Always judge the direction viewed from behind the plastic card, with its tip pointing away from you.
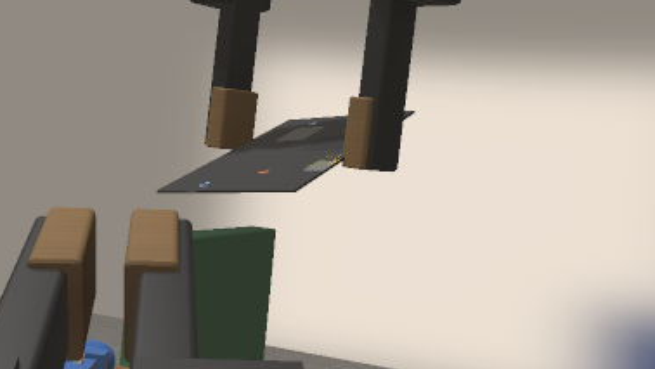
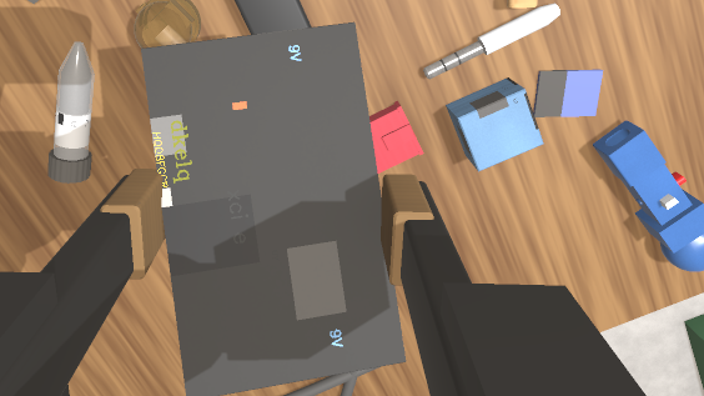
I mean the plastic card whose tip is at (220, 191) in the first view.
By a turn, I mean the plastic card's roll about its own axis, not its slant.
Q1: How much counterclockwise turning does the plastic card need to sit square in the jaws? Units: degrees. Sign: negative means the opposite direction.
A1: 6

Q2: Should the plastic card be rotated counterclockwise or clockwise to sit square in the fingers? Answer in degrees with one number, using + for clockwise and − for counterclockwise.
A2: -6
